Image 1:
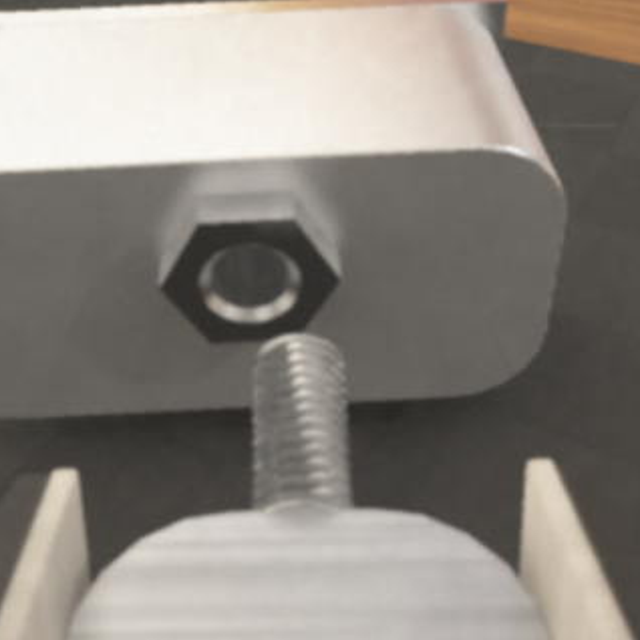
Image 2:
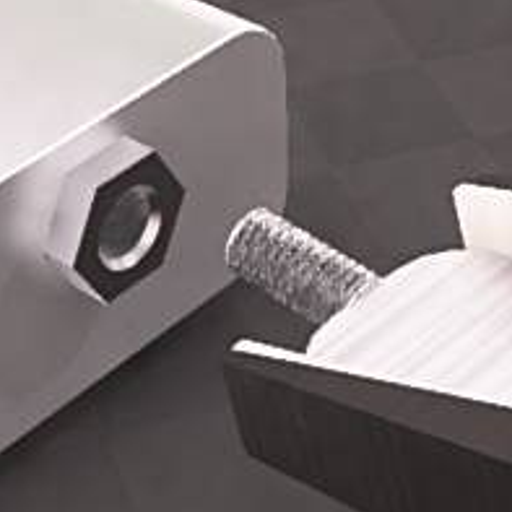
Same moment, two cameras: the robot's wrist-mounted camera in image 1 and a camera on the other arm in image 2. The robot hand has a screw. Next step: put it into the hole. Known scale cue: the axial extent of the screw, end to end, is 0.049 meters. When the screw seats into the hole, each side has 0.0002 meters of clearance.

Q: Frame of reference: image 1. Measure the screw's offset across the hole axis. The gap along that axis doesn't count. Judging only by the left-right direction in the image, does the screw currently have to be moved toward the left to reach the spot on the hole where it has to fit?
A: Yes
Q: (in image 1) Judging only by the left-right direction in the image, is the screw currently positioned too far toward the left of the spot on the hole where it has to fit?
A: No
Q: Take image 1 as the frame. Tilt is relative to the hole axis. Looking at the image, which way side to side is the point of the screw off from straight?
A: Right
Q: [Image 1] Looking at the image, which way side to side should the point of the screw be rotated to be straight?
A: Left
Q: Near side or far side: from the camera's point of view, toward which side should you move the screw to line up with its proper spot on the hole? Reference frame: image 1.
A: Far side
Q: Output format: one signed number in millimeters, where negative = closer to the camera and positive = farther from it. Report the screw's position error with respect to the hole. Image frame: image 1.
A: -3.1
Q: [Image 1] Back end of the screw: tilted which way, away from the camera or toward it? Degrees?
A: Away from the camera, 5°
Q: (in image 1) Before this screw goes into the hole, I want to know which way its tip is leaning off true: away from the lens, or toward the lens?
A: Toward the lens
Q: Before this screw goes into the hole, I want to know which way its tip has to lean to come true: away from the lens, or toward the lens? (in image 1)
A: Away from the lens
